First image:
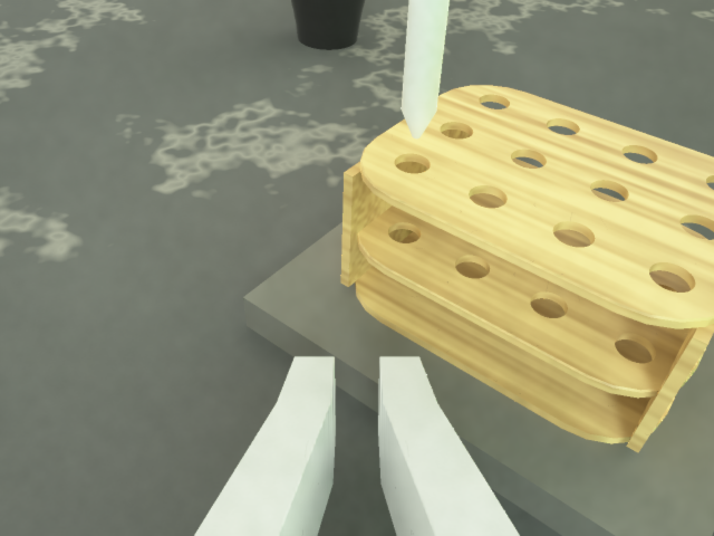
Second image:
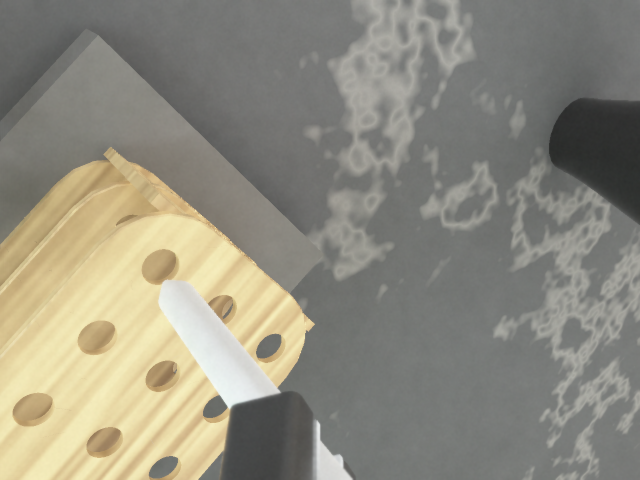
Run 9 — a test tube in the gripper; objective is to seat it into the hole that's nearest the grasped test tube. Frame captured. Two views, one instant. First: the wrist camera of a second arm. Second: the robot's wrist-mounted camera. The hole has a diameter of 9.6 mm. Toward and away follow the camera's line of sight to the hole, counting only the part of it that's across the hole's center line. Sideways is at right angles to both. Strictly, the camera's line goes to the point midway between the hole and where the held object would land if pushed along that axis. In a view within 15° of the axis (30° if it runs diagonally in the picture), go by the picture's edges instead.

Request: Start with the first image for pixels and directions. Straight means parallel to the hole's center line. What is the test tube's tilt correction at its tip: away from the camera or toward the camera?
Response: The tip needs 2° toward the camera.

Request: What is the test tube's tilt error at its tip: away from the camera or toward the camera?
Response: The tip is off by 2° away from the camera.

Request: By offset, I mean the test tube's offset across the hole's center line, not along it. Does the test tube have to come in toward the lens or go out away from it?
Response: out

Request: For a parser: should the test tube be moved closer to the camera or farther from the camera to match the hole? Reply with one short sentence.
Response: It should be moved farther from the camera.
